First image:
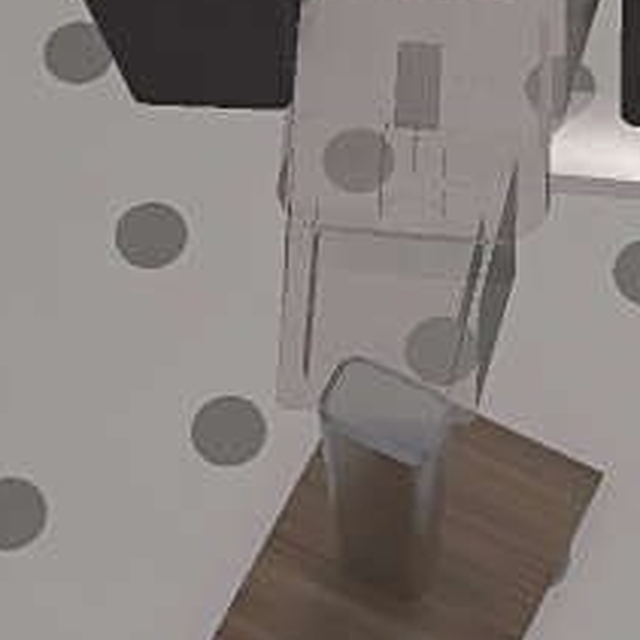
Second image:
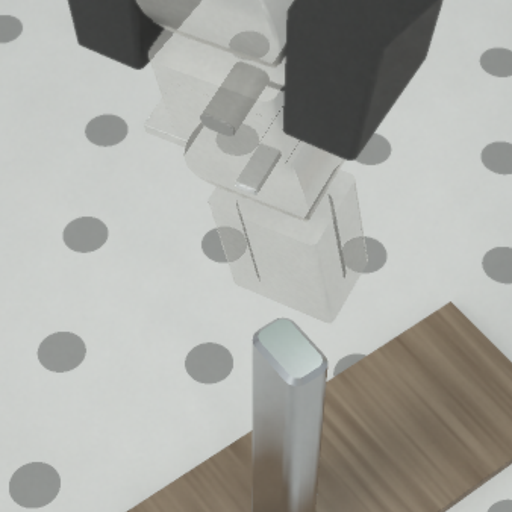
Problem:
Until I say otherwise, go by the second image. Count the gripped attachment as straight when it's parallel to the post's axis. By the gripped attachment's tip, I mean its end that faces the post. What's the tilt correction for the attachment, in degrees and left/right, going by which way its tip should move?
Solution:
8° left
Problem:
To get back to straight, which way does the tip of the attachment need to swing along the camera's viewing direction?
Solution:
Toward the camera
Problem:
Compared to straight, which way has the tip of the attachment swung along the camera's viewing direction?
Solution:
Away from the camera
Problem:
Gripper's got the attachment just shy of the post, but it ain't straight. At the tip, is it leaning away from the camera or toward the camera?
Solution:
Away
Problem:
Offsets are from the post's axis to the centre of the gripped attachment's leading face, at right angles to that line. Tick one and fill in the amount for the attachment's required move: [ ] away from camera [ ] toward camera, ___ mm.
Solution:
Toward camera, 1 mm
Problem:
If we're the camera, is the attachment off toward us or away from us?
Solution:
away from us
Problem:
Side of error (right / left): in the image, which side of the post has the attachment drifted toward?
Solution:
Right
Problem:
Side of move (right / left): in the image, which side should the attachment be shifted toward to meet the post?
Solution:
Left
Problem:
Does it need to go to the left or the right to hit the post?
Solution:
left
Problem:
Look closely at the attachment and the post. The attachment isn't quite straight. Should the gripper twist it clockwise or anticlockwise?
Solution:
clockwise
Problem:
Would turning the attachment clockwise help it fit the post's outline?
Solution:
Yes.
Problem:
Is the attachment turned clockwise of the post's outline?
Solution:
No.
